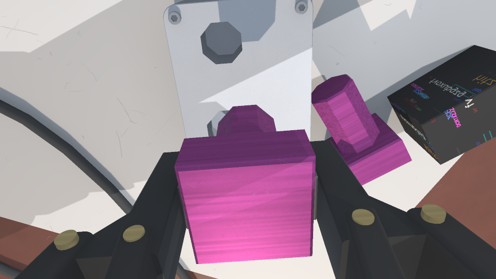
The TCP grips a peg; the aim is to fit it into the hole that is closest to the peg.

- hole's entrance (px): x=231, y=132
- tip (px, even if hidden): x=246, y=129
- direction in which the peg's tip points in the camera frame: [-0.02, -0.47, 0.88]
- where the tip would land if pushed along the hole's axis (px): x=245, y=108
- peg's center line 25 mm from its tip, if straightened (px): x=247, y=160

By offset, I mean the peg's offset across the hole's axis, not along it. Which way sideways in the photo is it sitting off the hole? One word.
right

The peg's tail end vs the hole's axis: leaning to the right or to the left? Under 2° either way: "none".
none

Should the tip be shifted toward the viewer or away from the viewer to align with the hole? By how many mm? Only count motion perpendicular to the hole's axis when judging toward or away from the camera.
away, 13.8 mm

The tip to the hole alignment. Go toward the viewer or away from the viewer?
away
